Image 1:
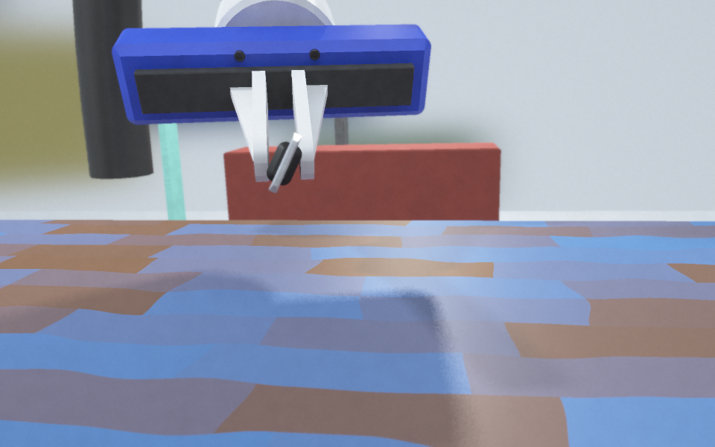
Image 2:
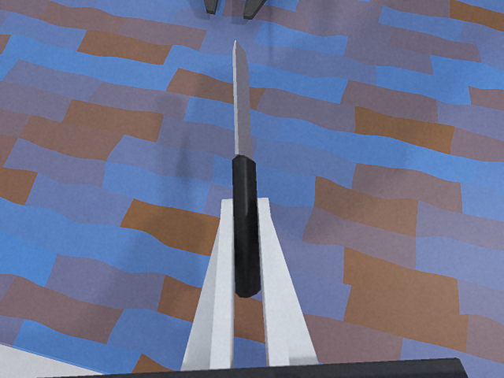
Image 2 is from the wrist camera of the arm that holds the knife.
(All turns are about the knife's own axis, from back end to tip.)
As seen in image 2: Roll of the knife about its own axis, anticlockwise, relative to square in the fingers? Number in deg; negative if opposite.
28
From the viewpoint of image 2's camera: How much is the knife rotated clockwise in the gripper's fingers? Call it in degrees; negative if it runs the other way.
-28
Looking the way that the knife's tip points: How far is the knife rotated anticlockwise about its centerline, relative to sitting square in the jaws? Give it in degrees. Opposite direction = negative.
28
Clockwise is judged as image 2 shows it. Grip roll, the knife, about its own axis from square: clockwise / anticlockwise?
anticlockwise
